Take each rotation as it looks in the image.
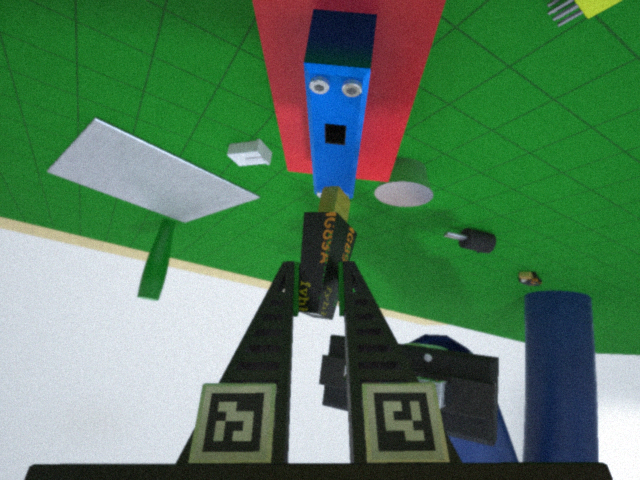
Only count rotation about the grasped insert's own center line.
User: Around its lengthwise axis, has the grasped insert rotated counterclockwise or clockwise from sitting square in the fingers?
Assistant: Counterclockwise
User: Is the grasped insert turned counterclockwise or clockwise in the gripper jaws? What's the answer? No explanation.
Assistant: Counterclockwise
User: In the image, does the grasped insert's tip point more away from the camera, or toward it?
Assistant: Away
